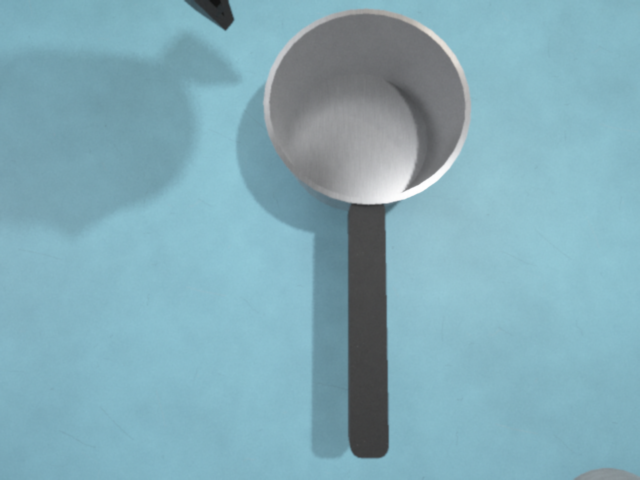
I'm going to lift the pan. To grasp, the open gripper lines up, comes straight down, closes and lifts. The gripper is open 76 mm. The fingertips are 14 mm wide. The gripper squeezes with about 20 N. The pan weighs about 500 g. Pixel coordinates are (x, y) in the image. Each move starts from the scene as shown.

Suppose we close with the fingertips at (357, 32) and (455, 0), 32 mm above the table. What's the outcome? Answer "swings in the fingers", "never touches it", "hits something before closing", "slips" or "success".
hits something before closing

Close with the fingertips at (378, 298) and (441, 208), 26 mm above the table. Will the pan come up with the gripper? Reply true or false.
false
